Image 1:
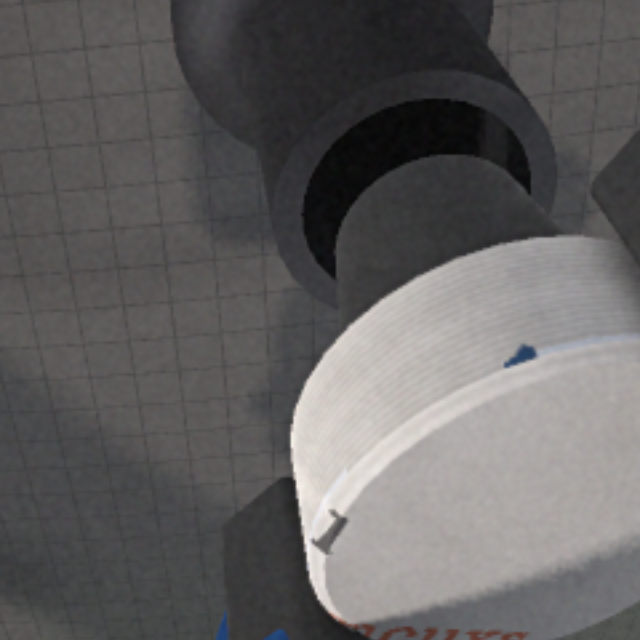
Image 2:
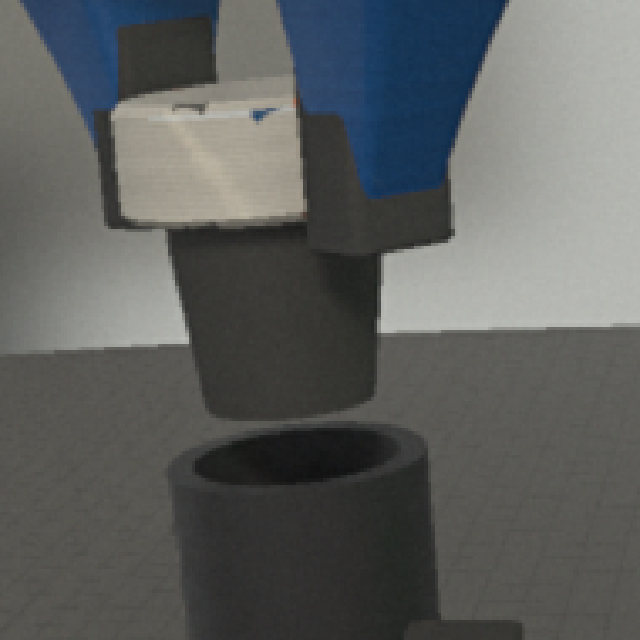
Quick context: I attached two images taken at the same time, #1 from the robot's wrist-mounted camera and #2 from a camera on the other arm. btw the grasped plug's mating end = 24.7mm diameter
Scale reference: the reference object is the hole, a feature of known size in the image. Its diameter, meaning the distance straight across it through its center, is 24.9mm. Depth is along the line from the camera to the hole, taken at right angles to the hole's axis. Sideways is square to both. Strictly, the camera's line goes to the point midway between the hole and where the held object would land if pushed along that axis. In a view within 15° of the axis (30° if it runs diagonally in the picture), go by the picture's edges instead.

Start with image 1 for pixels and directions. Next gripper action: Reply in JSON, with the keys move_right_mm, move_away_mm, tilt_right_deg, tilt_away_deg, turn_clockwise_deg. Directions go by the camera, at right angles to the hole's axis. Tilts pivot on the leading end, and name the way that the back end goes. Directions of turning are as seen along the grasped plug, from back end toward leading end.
{"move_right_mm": 0.0, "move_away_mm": 0.1, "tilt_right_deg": 0, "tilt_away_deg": 0, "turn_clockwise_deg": 0}
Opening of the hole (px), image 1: (419, 204)
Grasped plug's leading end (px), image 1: (434, 242)
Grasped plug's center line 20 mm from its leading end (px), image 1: (490, 378)
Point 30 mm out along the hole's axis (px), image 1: (501, 403)
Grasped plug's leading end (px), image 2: (290, 399)
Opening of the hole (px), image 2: (296, 455)
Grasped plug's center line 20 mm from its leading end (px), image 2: (275, 232)
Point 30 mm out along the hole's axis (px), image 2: (273, 205)
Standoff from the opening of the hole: 6.9 mm
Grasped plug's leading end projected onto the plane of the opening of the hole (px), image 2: (296, 455)
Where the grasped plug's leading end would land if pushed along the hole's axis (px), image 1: (418, 204)
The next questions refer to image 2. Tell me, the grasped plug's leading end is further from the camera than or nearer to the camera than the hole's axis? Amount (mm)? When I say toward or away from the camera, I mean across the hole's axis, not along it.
0.0 mm
